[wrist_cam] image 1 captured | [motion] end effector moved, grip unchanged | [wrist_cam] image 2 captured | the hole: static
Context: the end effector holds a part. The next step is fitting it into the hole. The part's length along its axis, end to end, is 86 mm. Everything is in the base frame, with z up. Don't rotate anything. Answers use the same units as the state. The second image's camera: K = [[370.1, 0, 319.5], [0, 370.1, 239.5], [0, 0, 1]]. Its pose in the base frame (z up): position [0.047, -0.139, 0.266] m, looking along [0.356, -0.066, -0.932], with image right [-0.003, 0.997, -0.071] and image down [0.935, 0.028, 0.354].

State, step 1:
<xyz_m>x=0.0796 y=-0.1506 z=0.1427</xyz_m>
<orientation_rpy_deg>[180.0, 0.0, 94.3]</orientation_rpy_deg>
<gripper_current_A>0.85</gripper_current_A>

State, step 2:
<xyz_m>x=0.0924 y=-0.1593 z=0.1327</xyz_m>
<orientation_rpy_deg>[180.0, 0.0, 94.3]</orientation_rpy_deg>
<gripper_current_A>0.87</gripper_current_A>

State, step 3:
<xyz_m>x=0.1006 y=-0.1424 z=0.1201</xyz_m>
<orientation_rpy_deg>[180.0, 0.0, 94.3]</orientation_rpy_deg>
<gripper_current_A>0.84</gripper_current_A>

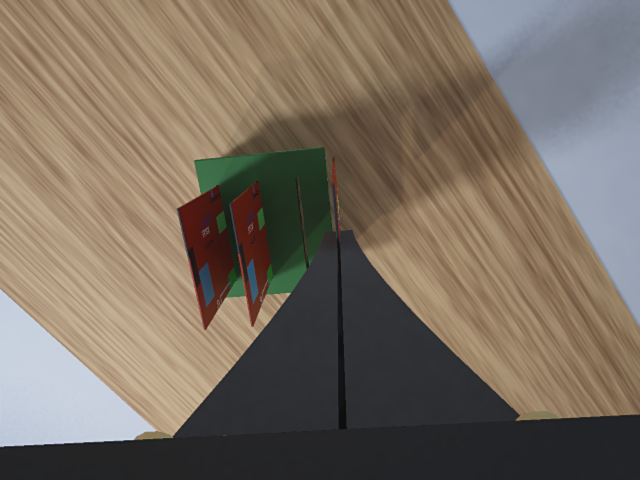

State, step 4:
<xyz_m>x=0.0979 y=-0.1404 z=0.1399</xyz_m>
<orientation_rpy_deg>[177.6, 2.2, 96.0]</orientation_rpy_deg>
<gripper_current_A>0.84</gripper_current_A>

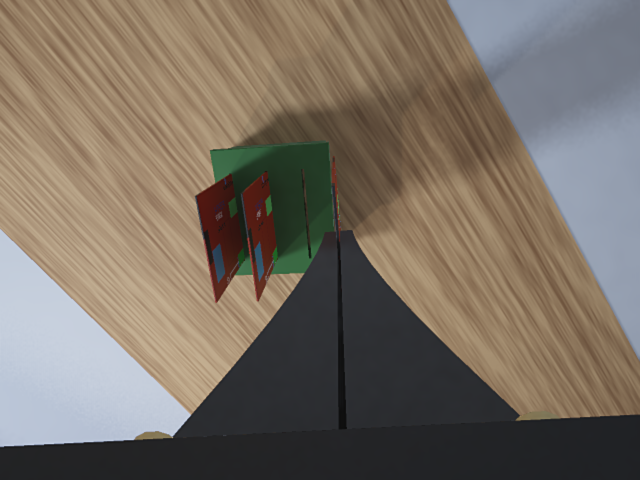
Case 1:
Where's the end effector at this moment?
x=0.0979 y=-0.1404 z=0.1399
